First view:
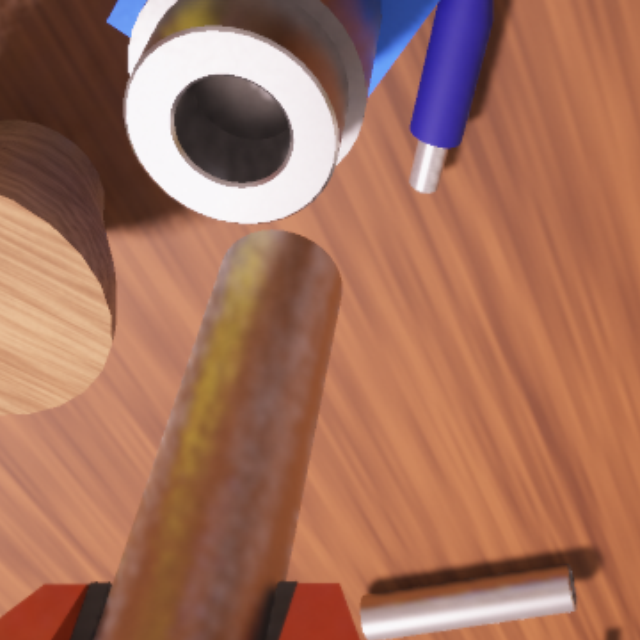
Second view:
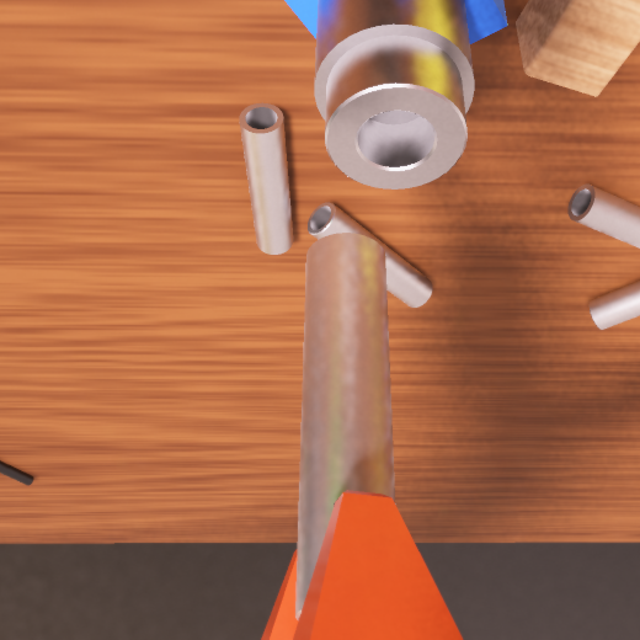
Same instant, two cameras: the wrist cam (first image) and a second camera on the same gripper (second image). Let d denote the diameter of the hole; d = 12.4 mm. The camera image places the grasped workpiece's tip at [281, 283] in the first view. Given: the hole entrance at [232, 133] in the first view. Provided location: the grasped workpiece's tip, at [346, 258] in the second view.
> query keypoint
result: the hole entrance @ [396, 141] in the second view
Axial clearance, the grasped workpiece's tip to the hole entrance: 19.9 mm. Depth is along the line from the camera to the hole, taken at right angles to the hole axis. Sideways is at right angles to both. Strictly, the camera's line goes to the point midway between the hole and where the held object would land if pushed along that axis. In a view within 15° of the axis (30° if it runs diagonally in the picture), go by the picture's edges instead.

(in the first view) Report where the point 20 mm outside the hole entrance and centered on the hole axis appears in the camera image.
[197, 231]
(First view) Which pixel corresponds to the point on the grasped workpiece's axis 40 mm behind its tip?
[202, 579]
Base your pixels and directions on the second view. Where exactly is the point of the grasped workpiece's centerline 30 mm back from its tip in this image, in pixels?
[346, 438]
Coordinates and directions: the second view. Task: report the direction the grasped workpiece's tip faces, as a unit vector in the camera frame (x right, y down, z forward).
[-0.02, -0.83, 0.56]
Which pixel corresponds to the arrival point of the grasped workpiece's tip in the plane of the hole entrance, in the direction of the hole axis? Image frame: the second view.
[346, 163]
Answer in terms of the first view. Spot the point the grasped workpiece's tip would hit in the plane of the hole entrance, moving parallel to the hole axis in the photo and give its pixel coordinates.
[305, 183]
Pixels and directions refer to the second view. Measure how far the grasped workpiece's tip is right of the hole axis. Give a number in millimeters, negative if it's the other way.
-8.1
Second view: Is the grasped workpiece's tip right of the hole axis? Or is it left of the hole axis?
Left
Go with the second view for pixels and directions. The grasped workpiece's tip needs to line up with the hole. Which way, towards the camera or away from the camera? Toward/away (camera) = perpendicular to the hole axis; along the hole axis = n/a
Towards
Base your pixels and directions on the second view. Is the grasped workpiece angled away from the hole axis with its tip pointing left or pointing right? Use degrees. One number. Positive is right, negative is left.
-0.6
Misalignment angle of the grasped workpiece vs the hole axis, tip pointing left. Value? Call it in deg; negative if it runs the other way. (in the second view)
0.6
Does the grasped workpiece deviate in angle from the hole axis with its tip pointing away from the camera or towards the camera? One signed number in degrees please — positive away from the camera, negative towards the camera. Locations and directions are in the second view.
0.5
